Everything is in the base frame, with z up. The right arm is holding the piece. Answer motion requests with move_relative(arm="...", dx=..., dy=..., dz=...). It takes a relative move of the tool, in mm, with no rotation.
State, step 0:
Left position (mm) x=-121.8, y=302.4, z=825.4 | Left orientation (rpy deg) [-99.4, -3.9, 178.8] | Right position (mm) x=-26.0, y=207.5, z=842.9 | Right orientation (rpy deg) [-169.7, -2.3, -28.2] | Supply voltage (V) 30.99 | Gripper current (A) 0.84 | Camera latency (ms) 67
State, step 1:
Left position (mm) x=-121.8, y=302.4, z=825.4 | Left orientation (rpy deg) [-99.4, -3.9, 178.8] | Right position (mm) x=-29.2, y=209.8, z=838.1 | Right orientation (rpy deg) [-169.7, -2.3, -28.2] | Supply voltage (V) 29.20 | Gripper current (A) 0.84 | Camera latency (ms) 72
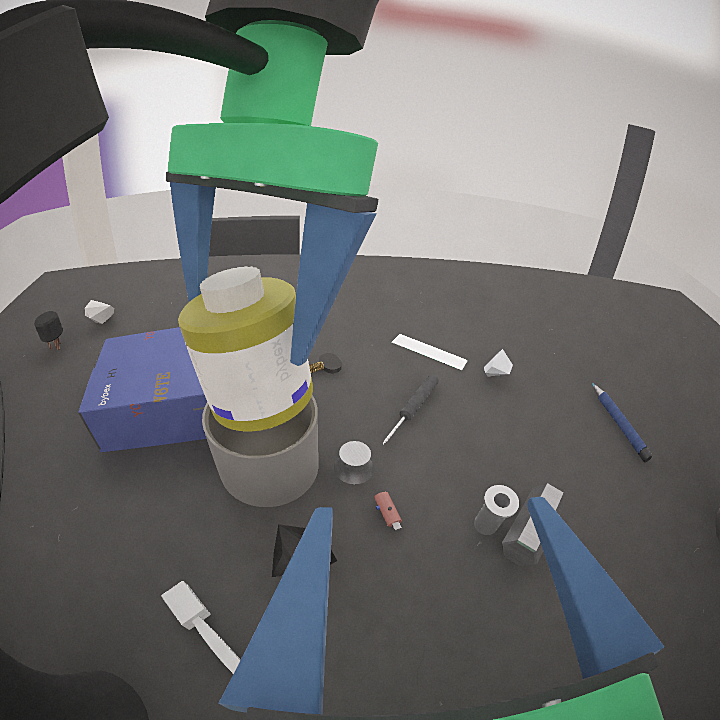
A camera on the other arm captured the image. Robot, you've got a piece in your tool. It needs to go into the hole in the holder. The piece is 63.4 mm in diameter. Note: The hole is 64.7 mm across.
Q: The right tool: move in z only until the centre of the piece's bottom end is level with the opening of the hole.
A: move_relative(arm="right", dx=0.0, dy=0.0, dz=-8.0)
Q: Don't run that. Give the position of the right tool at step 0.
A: x=-26.0, y=207.5, z=842.9
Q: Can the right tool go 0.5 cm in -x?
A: move_relative(arm="right", dx=-5.0, dy=0.0, dz=0.0)
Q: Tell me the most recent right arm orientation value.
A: [-169.7, -2.3, -28.2]
